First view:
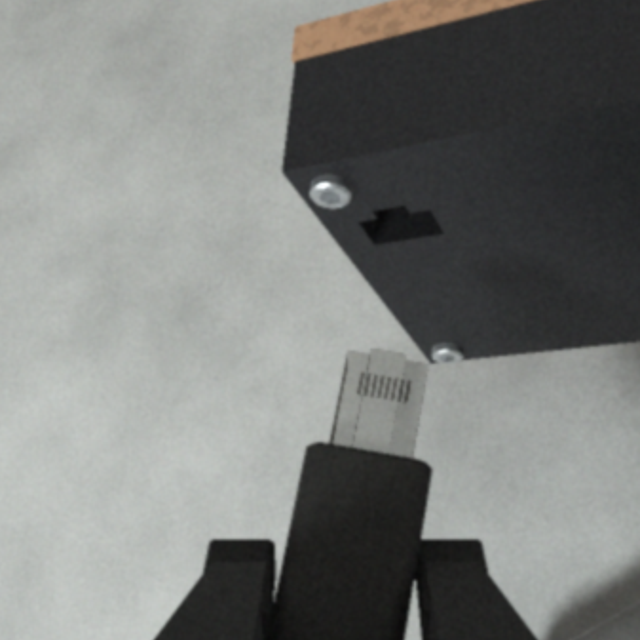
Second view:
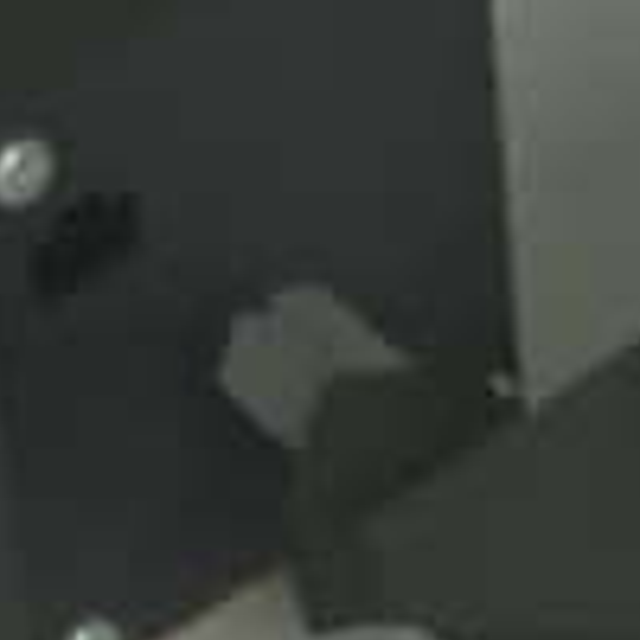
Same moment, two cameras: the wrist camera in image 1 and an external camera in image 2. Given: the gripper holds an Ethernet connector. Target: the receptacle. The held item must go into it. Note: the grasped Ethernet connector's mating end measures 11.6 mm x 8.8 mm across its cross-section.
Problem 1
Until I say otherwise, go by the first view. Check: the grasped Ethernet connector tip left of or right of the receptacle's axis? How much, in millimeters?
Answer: Left, 0.6 mm
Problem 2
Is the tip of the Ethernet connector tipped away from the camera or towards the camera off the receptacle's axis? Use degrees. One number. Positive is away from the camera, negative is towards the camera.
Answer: -2.3
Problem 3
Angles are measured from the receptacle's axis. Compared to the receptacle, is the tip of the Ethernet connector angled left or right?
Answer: Right.
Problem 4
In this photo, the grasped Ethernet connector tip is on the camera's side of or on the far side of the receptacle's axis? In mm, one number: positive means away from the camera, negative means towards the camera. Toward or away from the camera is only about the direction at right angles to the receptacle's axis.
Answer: -4.5
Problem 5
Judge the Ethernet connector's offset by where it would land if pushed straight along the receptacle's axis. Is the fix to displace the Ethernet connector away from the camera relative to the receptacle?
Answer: Yes
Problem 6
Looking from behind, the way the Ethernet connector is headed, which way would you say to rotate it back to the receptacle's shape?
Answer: Counterclockwise.
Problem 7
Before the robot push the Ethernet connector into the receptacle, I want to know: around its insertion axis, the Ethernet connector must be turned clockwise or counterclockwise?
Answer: Counterclockwise
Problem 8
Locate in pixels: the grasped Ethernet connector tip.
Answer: (387, 365)
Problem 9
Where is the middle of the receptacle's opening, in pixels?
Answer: (401, 228)
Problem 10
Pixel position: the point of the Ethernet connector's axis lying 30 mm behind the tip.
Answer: (349, 569)
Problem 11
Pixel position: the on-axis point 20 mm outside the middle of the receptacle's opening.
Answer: (393, 343)
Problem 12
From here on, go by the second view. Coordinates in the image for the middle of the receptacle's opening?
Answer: (84, 250)
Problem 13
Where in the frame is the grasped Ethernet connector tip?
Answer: (280, 342)
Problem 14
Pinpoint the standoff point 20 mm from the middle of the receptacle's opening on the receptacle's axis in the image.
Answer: (231, 356)
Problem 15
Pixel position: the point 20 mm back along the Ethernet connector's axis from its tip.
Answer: (413, 464)
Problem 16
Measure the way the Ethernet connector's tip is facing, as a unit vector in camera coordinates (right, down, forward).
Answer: [-0.62, -0.56, 0.54]
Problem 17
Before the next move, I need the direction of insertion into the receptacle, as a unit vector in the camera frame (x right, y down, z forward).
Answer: [-0.71, -0.51, 0.49]
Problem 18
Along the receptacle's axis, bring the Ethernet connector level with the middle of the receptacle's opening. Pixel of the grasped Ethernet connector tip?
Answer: (89, 205)
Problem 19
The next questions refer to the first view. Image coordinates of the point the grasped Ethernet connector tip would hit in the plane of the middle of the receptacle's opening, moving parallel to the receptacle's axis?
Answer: (398, 211)
